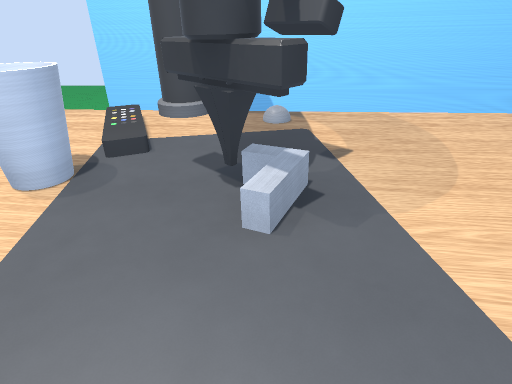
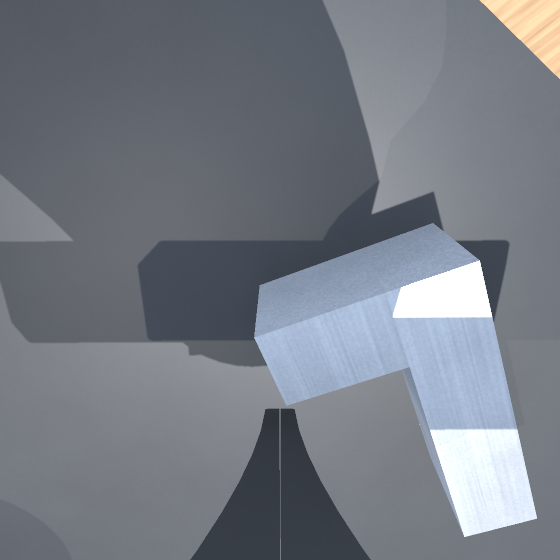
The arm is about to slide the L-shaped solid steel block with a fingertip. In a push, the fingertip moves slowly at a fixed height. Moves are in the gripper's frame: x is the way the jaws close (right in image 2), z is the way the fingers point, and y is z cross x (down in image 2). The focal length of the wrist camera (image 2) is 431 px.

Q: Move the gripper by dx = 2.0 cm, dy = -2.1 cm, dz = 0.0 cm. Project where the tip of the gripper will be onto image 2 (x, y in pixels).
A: [354, 353]

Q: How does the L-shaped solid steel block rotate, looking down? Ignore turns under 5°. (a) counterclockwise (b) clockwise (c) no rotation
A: b
